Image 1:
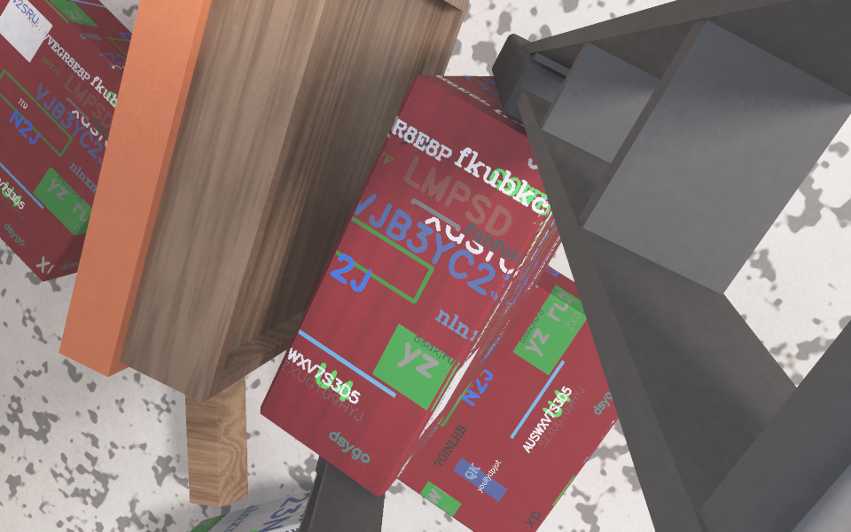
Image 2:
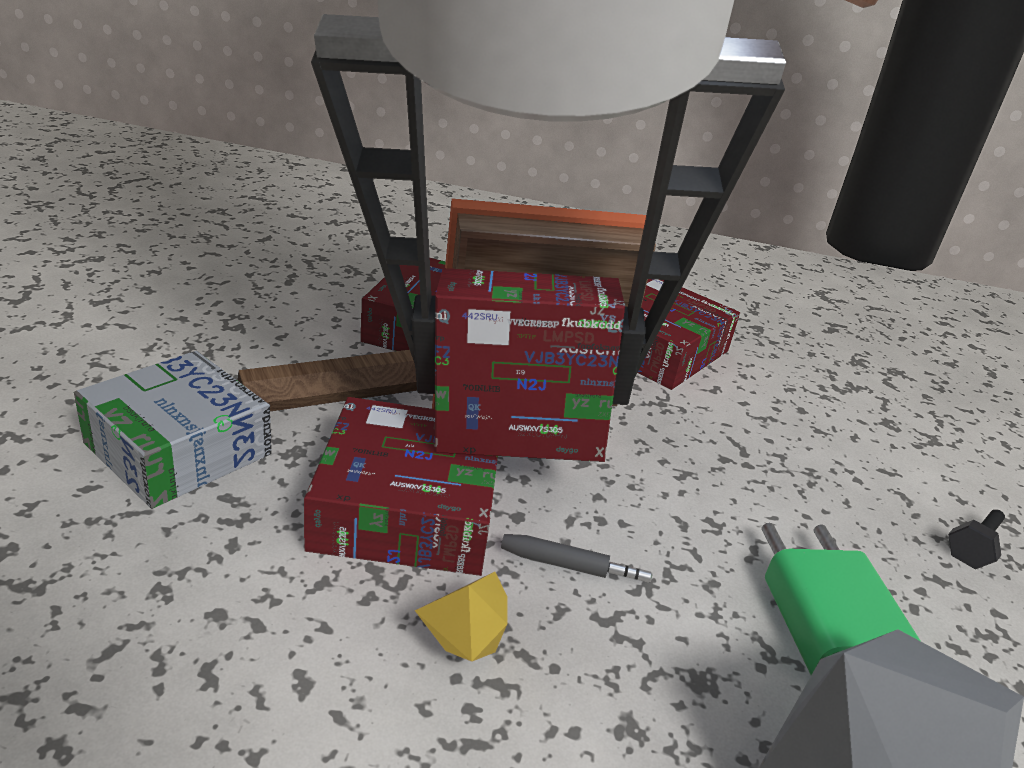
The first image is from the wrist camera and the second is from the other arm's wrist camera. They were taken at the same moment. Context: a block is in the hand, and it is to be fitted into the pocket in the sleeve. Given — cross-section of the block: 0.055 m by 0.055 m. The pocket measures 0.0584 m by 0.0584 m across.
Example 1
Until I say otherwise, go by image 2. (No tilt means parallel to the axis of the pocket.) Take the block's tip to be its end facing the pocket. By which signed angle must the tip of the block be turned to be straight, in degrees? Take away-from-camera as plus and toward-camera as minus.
-5.7°
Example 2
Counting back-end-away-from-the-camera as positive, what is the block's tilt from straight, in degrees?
-5.7 degrees
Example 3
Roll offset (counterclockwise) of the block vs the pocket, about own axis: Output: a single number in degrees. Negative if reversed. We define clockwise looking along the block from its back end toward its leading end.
4.4
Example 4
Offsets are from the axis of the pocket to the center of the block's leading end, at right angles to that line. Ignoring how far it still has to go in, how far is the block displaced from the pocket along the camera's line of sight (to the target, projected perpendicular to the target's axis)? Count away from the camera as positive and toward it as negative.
+2.1 mm
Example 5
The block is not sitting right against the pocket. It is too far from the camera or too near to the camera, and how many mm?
Too far from the camera, by 2.1 mm.
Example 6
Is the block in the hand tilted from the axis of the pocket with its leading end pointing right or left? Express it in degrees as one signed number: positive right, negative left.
6.8
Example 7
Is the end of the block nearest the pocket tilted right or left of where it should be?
right
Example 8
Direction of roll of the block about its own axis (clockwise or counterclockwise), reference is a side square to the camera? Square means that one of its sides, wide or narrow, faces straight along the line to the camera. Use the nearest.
clockwise
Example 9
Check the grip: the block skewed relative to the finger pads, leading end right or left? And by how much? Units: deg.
0.0°
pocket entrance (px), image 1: [360, 167]
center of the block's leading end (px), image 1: [403, 224]
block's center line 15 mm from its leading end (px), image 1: [478, 270]
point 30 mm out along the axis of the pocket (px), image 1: [533, 237]
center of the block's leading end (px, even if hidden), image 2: [525, 350]
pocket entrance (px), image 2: [545, 325]
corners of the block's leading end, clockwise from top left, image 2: [444, 269], [616, 279], [598, 424], [443, 415]
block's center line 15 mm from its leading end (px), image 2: [525, 372]
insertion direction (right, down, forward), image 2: [-0.11, -0.54, 0.83]
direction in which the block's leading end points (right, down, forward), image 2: [0.03, -0.49, 0.87]
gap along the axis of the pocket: 8.6 mm
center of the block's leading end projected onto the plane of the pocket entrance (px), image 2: [522, 337]
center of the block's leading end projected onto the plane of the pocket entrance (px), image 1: [358, 205]
